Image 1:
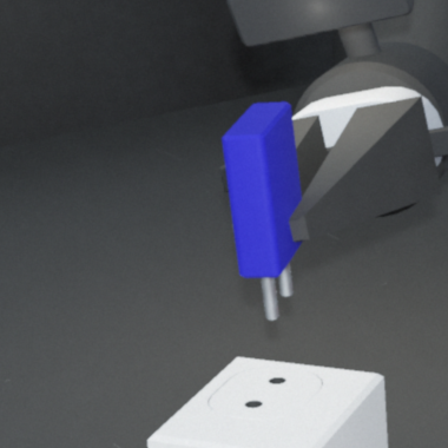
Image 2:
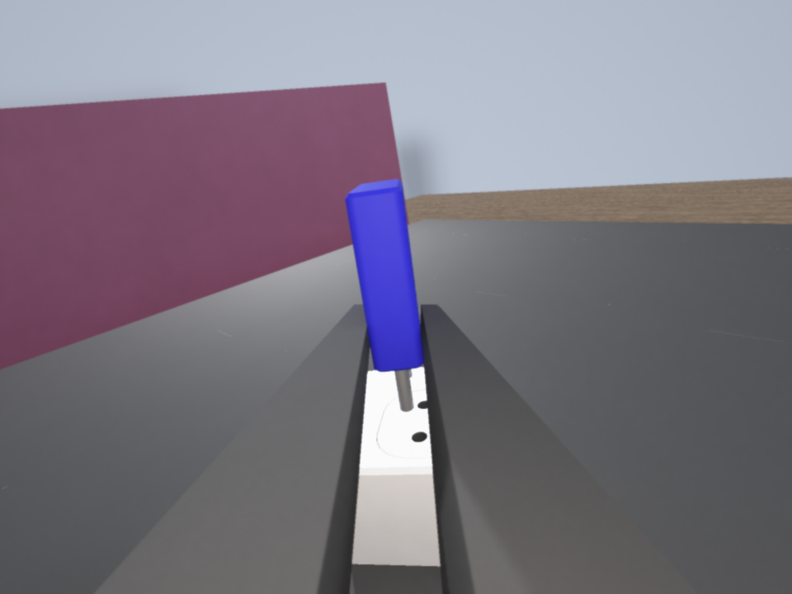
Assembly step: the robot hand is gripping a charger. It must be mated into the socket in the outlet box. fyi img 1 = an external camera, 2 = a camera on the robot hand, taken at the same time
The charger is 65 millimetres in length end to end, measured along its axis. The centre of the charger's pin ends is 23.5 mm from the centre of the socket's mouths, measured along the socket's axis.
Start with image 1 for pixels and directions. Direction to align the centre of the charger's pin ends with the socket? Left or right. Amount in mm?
6.8 mm left
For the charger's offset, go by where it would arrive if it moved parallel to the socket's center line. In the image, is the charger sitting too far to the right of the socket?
Yes
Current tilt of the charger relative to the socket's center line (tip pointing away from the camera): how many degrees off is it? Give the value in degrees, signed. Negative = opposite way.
1
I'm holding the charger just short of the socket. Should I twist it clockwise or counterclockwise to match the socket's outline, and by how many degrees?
Clockwise, 9 degrees.
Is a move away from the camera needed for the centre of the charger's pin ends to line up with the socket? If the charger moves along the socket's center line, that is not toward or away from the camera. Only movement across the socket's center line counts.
no
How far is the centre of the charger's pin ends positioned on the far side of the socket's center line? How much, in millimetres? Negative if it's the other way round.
15.2
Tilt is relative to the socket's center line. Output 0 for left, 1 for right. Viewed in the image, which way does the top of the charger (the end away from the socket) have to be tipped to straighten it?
1
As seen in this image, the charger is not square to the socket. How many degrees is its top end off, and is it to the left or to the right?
3 degrees, to the left
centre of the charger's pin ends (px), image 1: [279, 306]
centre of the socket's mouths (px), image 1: [265, 392]
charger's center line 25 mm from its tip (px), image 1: [271, 235]
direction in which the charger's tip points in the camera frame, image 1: [0.15, 0.94, 0.30]
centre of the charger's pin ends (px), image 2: [406, 392]
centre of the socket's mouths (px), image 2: [422, 419]
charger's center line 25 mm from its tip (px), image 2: [396, 319]
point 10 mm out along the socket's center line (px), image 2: [417, 397]
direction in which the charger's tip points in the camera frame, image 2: [0.14, 0.94, 0.31]
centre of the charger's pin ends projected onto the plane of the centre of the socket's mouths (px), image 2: [418, 451]
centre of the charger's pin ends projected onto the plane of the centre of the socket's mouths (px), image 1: [284, 372]
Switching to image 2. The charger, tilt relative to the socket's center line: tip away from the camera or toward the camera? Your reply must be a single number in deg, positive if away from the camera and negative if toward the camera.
-2
